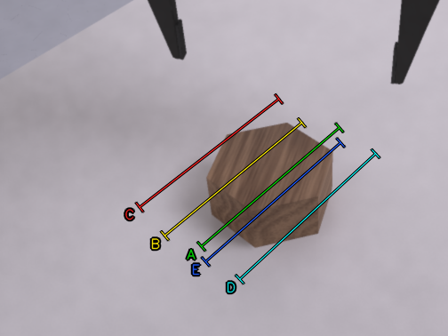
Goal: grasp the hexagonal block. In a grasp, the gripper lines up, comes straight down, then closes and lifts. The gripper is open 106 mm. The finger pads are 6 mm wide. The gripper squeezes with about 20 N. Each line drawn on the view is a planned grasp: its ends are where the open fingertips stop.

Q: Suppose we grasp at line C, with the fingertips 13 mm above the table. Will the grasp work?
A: No
